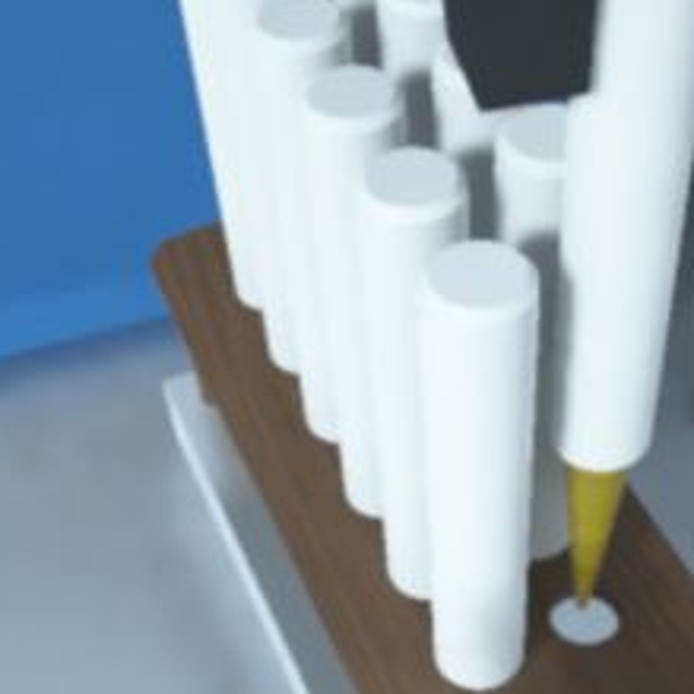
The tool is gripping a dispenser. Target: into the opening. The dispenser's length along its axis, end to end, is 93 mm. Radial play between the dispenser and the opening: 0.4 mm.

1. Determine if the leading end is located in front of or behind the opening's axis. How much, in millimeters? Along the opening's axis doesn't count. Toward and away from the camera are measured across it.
1.4 mm behind

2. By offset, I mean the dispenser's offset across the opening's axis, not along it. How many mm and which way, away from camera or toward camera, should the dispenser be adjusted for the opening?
1.4 mm toward the camera.
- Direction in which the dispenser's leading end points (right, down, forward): [0.04, 0.57, 0.82]
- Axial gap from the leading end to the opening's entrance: 0.1 mm
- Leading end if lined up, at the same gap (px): (585, 613)

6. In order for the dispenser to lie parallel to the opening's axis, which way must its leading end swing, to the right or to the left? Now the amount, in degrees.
0°
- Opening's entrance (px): (584, 614)
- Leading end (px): (581, 604)
